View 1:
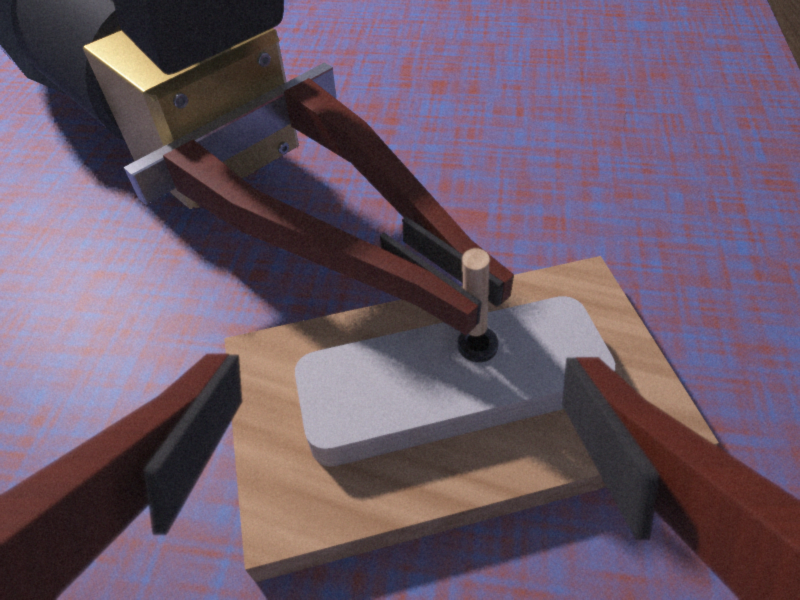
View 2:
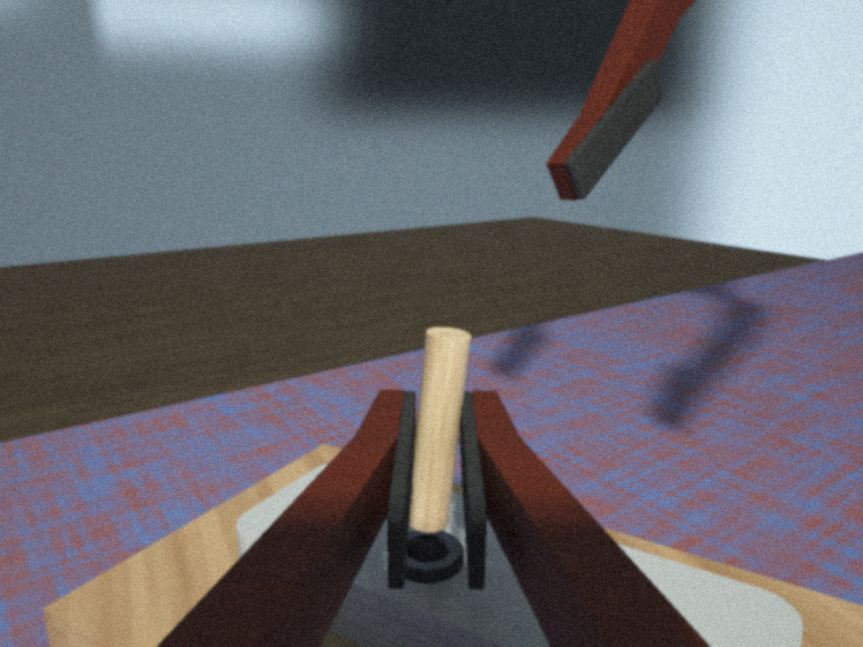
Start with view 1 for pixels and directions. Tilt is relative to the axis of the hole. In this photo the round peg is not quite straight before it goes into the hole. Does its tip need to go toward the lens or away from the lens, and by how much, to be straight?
Toward the lens, 5°
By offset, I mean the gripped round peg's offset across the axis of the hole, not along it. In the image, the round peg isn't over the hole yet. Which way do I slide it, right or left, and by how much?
Right, 1.2 mm
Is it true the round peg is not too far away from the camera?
No
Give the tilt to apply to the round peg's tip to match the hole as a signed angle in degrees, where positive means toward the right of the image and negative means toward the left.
-3°
